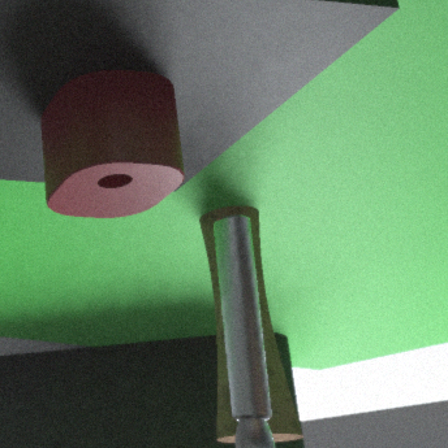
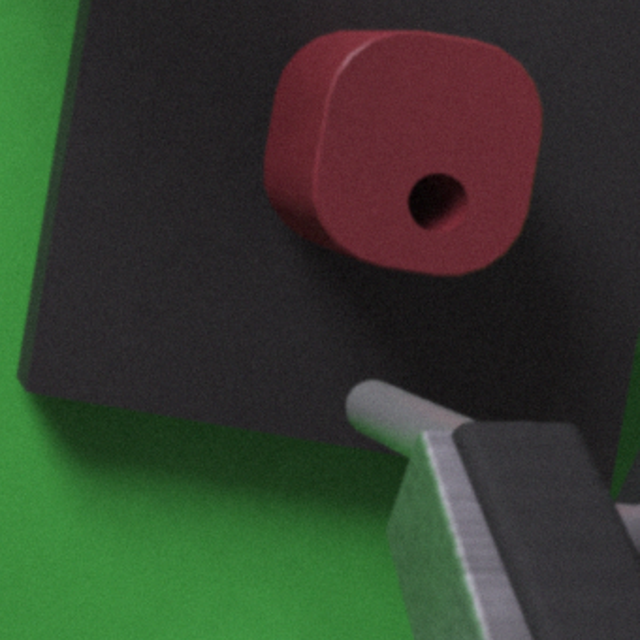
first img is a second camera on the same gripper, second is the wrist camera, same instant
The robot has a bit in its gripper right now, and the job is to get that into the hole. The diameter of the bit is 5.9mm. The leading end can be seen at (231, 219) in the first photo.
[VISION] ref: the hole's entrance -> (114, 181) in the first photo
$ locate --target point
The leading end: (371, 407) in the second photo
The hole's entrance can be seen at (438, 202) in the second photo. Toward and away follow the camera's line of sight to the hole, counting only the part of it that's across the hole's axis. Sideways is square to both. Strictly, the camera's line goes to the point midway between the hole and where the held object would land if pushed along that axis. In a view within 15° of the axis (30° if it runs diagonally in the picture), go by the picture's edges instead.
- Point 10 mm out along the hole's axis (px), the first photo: (119, 225)
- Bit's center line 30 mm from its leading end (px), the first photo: (249, 388)
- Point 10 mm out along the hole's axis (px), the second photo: (472, 212)
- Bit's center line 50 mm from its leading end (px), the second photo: (597, 514)
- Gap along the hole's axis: 17.1 mm
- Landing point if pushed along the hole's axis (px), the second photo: (321, 374)
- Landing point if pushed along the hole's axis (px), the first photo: (219, 132)

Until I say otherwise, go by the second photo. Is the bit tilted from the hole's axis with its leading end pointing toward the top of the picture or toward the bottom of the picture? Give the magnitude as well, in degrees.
Down, 3 degrees

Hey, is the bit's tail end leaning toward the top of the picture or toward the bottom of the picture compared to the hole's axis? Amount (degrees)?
Up, 3 degrees

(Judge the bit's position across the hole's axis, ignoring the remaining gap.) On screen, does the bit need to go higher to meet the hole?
Yes

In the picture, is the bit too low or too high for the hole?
It's too low in the picture.

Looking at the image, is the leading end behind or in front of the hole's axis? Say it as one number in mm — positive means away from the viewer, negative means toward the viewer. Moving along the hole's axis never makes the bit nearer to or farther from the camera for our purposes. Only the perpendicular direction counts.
-3.9

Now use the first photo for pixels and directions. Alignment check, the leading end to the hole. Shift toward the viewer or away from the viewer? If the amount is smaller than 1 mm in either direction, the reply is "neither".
Away

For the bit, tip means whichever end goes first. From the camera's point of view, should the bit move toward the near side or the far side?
Toward the far side.
